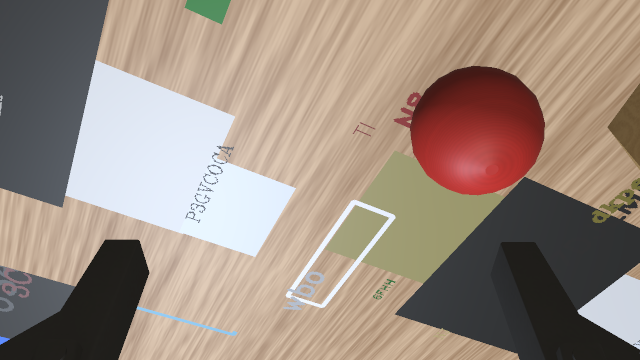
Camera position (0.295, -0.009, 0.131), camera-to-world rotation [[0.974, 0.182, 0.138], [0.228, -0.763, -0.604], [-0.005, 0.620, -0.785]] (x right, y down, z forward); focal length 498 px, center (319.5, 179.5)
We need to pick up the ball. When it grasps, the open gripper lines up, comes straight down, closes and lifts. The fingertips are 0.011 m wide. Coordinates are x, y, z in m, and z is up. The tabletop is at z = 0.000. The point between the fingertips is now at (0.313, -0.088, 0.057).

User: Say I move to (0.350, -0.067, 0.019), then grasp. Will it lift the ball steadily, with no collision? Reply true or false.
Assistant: true

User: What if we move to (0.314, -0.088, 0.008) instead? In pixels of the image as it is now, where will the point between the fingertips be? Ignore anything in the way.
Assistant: (321, 135)

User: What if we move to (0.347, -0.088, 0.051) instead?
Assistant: (458, 264)
